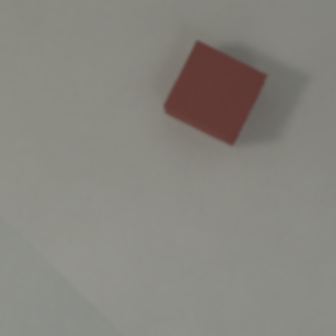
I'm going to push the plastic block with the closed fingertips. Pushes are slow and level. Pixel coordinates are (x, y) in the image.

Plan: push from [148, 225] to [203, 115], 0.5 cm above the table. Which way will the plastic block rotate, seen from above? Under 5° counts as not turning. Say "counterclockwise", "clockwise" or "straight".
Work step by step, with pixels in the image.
In the image, it goes mostly up.
The center of mass is at [215, 94].
The push's line passes through the center of mass.
Pushing up, through the center of mass, slides it with almost no turn.
Answer: straight
